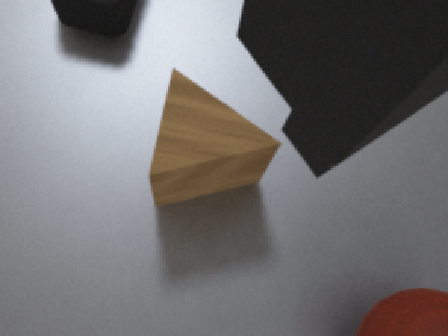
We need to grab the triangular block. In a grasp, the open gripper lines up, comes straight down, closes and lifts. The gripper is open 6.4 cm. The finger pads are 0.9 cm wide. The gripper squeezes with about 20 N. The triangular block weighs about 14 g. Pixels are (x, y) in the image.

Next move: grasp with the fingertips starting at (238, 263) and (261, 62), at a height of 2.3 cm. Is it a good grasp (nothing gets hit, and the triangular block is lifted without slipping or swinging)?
Yes.
